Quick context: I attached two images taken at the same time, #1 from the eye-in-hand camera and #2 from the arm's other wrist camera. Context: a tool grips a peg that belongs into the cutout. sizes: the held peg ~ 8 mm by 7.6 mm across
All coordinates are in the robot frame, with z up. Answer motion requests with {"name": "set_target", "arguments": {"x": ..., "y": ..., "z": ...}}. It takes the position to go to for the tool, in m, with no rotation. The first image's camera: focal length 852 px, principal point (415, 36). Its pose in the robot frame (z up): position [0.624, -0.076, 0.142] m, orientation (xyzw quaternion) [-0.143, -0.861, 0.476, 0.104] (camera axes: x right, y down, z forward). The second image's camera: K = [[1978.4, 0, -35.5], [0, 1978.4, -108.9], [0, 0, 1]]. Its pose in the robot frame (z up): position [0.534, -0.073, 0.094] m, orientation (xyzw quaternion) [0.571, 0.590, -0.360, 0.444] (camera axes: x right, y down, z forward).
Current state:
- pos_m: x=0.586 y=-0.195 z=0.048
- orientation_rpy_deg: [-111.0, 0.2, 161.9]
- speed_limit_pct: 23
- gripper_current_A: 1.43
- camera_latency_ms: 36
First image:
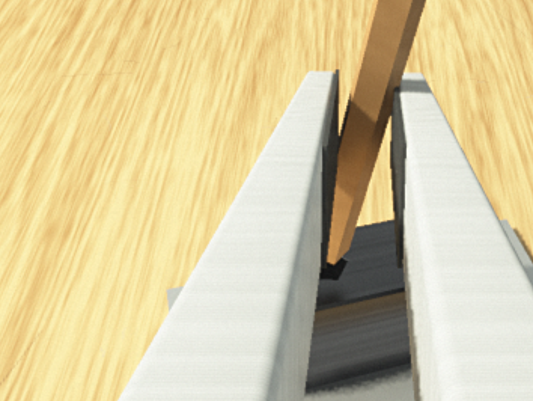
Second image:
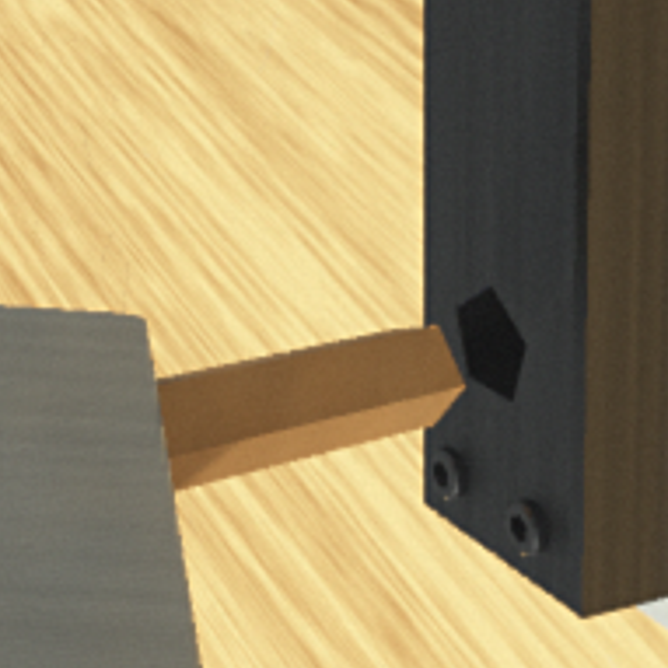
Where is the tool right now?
x=0.586 y=-0.195 z=0.048

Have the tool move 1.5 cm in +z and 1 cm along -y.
{"name": "set_target", "arguments": {"x": 0.586, "y": -0.205, "z": 0.063}}

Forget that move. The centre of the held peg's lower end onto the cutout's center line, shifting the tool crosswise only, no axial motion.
{"name": "set_target", "arguments": {"x": 0.586, "y": -0.198, "z": 0.048}}
